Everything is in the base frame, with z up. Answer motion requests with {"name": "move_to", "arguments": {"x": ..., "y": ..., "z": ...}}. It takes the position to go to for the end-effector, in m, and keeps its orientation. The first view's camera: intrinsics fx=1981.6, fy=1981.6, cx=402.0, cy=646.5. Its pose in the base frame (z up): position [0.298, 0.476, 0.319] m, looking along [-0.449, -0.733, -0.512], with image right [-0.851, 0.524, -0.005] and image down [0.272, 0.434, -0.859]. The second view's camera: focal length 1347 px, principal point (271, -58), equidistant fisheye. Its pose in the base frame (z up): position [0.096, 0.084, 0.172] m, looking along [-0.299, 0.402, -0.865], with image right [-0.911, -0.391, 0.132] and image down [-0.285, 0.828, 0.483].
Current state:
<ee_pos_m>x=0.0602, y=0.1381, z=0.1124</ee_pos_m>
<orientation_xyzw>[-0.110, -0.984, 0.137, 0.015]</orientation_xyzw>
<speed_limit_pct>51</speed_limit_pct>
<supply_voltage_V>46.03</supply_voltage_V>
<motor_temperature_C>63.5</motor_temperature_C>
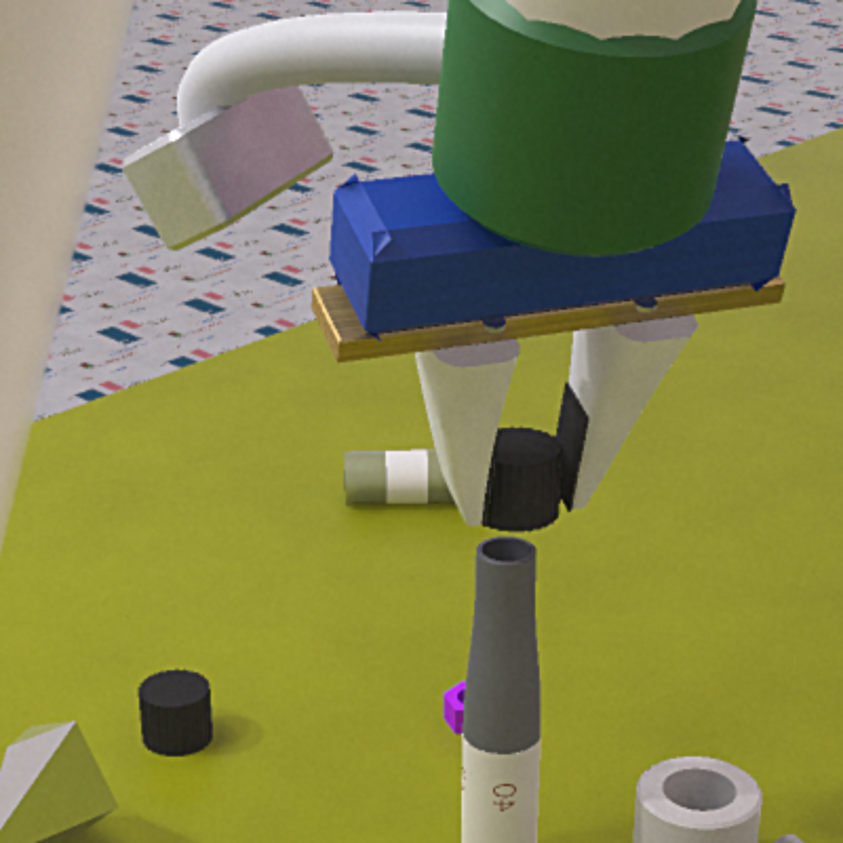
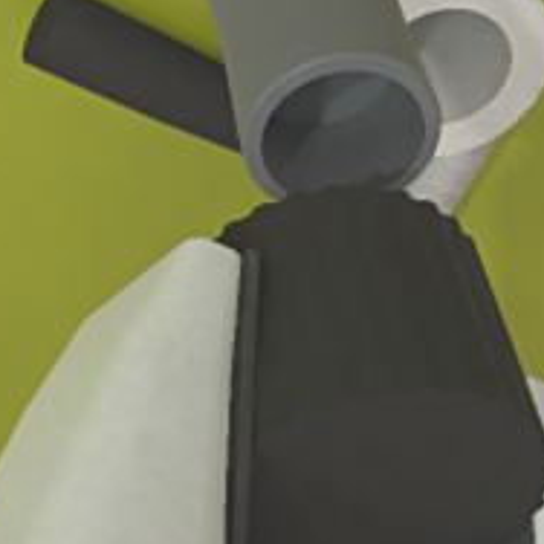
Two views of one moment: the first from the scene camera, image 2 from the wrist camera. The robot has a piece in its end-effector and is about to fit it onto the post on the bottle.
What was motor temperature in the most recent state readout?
63.5 C
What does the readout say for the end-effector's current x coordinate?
0.0602
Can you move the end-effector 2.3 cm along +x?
{"name": "move_to", "arguments": {"x": 0.0832, "y": 0.1381, "z": 0.1124}}
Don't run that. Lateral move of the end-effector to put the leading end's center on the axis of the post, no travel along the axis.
{"name": "move_to", "arguments": {"x": 0.0591, "y": 0.1332, "z": 0.1124}}
